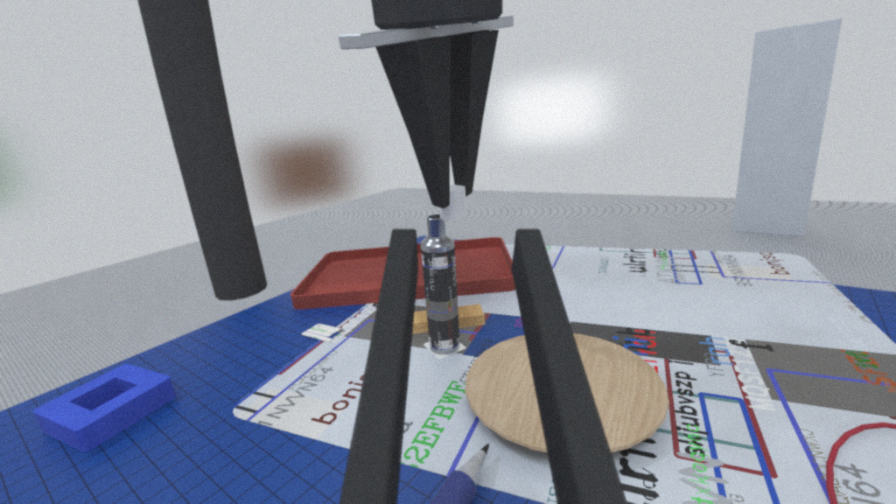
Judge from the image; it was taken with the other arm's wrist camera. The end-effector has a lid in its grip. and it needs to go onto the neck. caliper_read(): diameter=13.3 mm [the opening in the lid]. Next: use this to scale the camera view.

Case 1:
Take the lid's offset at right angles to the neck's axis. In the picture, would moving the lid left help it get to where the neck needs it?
Yes

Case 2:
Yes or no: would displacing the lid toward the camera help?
No

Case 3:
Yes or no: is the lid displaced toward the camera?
Yes

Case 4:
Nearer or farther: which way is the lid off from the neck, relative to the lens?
Nearer
